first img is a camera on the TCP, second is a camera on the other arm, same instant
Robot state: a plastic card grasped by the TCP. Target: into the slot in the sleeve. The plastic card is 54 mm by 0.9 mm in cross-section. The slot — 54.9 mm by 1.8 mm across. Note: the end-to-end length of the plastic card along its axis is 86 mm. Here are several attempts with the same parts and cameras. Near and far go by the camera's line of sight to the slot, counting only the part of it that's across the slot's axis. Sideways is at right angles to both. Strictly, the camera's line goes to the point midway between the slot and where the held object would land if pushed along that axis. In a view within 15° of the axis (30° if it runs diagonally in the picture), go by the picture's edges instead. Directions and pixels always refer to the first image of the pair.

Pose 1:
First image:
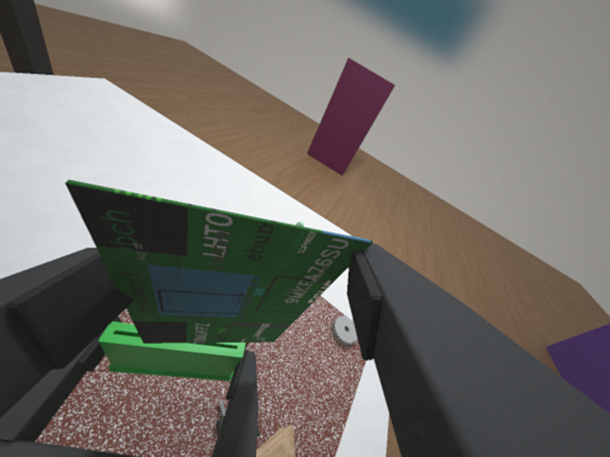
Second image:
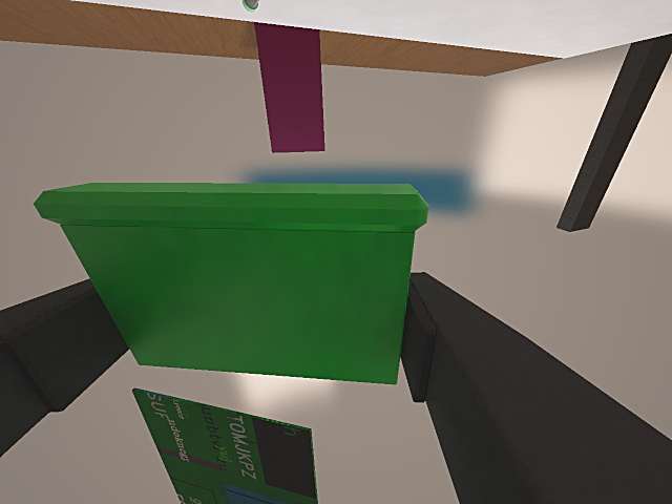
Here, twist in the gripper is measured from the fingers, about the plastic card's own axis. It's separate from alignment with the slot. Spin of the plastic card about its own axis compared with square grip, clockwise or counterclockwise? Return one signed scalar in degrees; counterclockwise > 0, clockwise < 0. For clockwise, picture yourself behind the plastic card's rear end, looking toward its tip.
5

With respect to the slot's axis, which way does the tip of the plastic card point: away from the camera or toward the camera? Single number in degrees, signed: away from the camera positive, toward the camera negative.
6

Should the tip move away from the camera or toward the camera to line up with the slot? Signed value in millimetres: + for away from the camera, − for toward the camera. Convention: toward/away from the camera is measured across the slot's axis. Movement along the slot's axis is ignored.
6.1

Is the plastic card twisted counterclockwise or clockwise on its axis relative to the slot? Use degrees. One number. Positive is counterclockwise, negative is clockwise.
7

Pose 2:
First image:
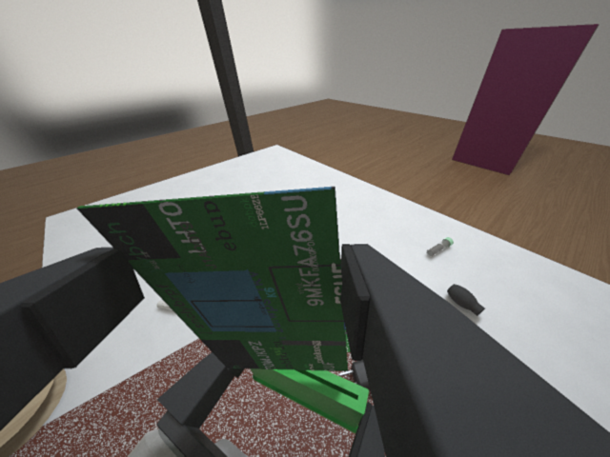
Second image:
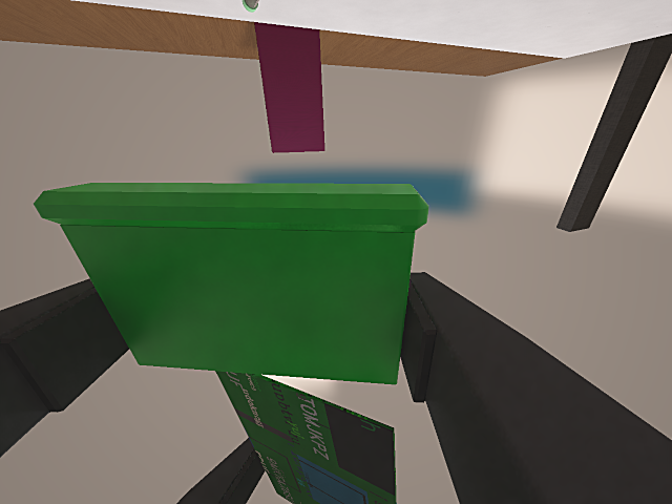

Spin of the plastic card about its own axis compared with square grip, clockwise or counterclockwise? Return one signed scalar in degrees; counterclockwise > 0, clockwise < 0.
-5

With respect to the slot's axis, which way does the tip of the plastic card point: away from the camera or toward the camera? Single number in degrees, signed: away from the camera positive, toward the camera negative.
-4

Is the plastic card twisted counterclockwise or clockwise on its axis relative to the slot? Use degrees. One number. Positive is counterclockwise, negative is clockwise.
19

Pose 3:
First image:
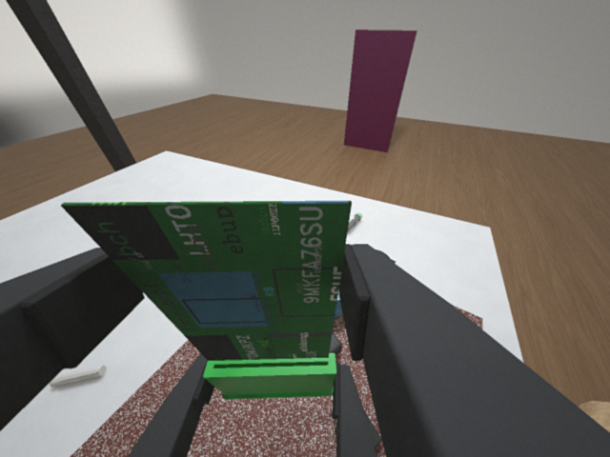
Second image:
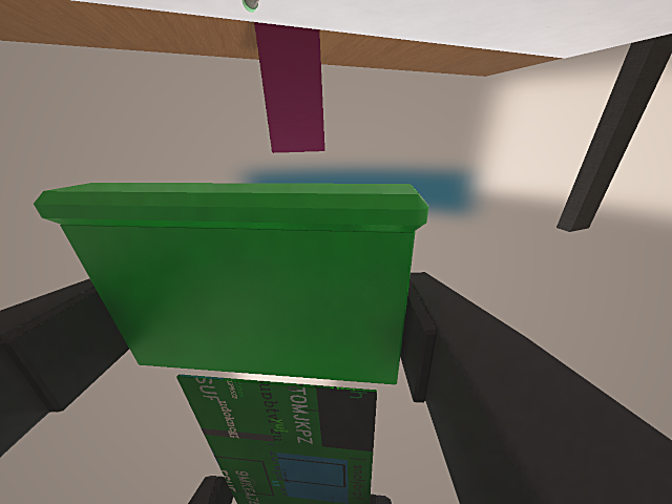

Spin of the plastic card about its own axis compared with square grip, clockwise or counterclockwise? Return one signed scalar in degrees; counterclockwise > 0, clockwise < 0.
0

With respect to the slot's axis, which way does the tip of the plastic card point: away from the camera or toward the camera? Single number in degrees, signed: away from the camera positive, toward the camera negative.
0

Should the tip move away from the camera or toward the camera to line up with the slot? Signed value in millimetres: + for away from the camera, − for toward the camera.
0.0

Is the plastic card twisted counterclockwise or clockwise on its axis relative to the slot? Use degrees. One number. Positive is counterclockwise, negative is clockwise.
0

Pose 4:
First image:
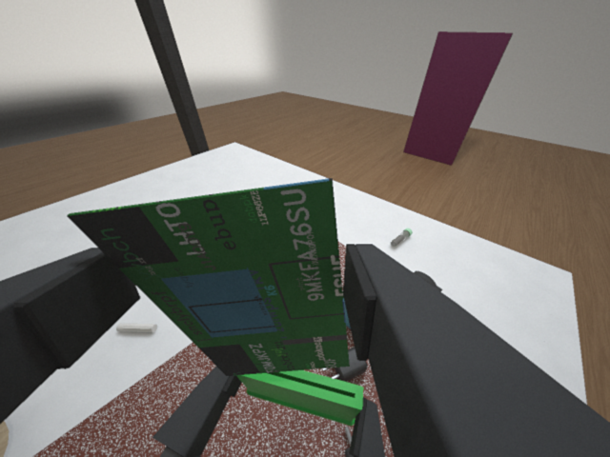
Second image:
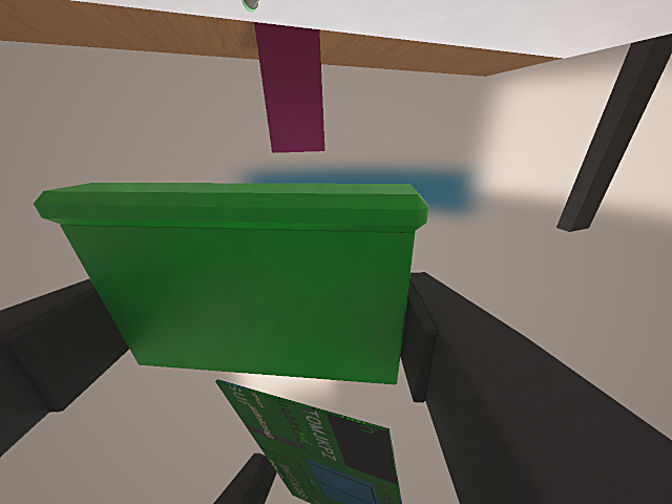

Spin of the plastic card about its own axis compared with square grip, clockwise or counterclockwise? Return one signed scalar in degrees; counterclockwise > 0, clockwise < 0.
0

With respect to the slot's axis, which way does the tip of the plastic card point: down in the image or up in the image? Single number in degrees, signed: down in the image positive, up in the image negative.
5

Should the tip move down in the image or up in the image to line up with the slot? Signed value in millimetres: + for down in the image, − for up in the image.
0.0

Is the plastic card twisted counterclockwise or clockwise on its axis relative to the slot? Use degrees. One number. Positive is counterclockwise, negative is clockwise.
15
